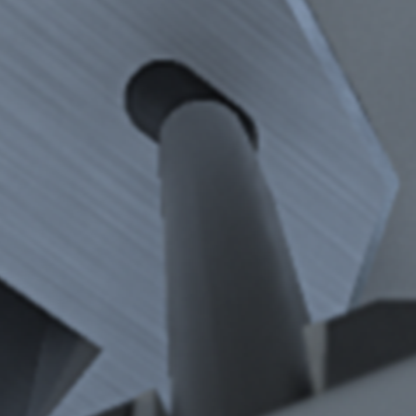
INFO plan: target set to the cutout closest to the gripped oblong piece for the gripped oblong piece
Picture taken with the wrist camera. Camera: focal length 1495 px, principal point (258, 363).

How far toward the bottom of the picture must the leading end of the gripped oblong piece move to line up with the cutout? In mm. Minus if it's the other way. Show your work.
Tip at (217, 177), cutout at (191, 120)
Gap along the axis ≈ 18.6 mm
Pushed straight in, it lands at (214, 135)
Its miss has a component of 15.1 px toward the bottom of the picture
Scale that way ≈ 7.94 px/mm
Offset = 15.1 / 7.94 = 1.9 mm
=> -1.9
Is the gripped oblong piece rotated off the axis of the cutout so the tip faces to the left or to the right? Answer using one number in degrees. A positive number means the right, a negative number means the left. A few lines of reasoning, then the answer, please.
Tip at (217, 177)
50 mm back along its center line: (246, 332)
If it were straight, that would be at (232, 348)
The difference has a component of 14.0 px to the right
At about 12.24 px/mm, that's 14.0 / 12.24 = 1.1 mm
Its tail end leans asin(1.1 / 50) = 1° that way, so its tip points to the left
=> -1
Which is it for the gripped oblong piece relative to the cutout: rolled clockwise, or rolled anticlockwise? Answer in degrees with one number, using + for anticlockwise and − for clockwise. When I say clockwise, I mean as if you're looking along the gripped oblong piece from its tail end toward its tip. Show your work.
Across its tip, its midline runs from (178, 194) to (257, 160)
Matched to the cutout, that would run from (191, 210) to (244, 143)
So it's rolled about 28° clockwise
=> -28
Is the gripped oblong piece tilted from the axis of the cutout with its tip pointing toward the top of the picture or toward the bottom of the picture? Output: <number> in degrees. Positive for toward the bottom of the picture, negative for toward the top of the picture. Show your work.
Tip at (217, 177)
50 mm back along its center line: (246, 332)
If it were straight, that would be at (232, 348)
The difference has a component of 16.2 px toward the top of the picture
At about 11.33 px/mm, that's 16.2 / 11.33 = 1.4 mm
Its tail end leans asin(1.4 / 50) = 2° that way, so its tip points toward the bottom of the picture
=> 2
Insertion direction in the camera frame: [-0.05, -0.39, 0.92]
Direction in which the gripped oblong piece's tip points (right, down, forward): [-0.07, -0.37, 0.93]
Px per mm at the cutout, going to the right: 8.1
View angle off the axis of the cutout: 14°
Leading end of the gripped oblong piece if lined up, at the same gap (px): (193, 161)
